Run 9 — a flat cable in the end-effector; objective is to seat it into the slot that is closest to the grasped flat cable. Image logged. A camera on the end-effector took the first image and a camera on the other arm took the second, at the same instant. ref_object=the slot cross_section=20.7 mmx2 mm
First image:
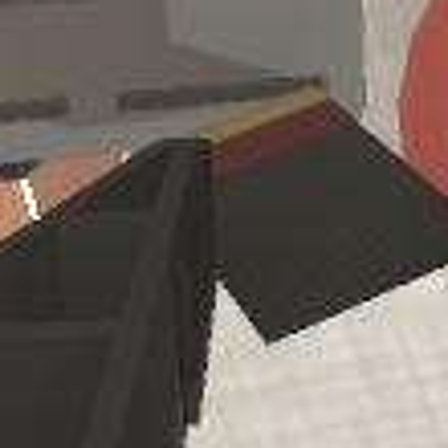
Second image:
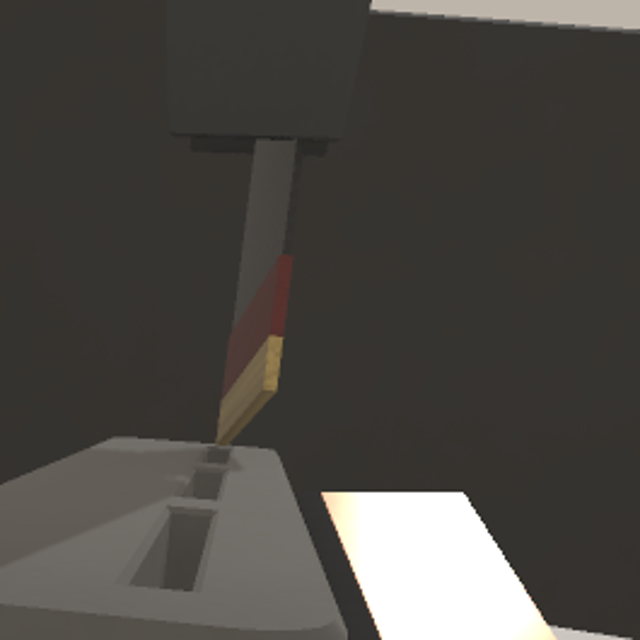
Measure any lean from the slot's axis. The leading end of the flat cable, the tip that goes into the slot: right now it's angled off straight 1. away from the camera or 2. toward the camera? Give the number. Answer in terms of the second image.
2
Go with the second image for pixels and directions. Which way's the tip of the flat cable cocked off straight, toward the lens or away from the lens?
Toward
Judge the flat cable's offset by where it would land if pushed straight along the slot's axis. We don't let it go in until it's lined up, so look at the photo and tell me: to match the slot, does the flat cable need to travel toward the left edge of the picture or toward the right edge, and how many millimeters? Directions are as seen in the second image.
Toward the left edge, 2 mm
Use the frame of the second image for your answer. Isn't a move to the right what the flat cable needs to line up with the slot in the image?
No
